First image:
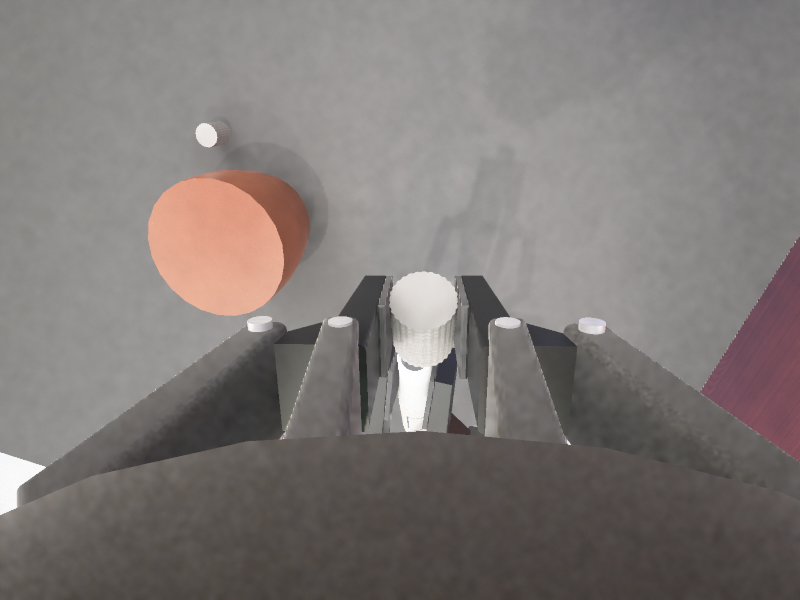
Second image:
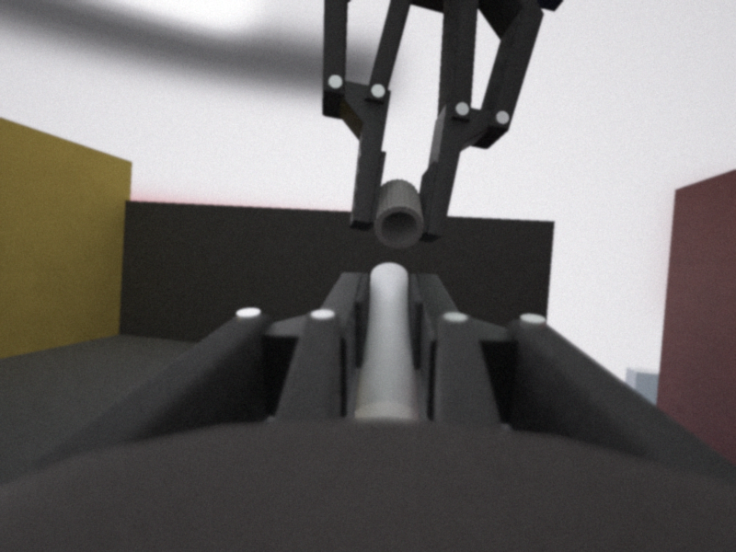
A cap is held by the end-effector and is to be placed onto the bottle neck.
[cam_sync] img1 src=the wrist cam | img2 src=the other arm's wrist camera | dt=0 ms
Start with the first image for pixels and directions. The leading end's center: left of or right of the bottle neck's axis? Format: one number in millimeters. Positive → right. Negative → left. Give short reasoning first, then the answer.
Leading end at x=423, y=340, bottle neck at x=414, y=357
Gap along the axis ≈ 22.9 mm
Pushed straight on, it lands at x=422, y=364
Its miss has a component of 8.1 px right
Scale that way ≈ 3.03 px/mm
Offset = 8.1 / 3.03 = 2.7 mm
So: +2.7
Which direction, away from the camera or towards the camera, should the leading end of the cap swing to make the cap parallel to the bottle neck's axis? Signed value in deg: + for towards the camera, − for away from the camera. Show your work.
If it were straight, the cap would be seen about 20° from end-on
It's seen about 27° from end-on
Its rear end leans 27 - 20 = 7° away from the camera, so its leading end points towards the camera
So: -7
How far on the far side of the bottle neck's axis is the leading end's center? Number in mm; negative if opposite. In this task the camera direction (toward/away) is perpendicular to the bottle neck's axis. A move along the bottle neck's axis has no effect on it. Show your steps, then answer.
The first image: leading end at x=423, y=340, bottle neck at x=414, y=357
The second image: leading end at x=399, y=228, bottle neck at x=389, y=276
Let g be the gap along the axis, d the offset away from the first image's camera, and s the offset to the right in the first image
s ≈ 2.7 mm
In the first image it looks 4.9 mm out along the axis: 0.32 g + 0.95 d - 0.02 s = 4.9
In the second image it looks 16.9 mm out along the axis: 0.68 g - 0.71 d - 0.17 s = 16.9
Solving: g = 22.9 mm, d = -2.5 mm
So: -2.5
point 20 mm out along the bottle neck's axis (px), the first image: x=414, y=335
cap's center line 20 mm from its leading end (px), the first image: x=423, y=303
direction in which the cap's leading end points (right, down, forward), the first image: [0.04, 0.53, 0.85]
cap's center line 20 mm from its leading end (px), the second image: x=397, y=201
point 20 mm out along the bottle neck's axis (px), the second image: x=389, y=237
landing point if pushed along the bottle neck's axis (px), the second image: x=399, y=272
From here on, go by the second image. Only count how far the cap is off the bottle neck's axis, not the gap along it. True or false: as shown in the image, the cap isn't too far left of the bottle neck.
True
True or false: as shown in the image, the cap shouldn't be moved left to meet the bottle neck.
False
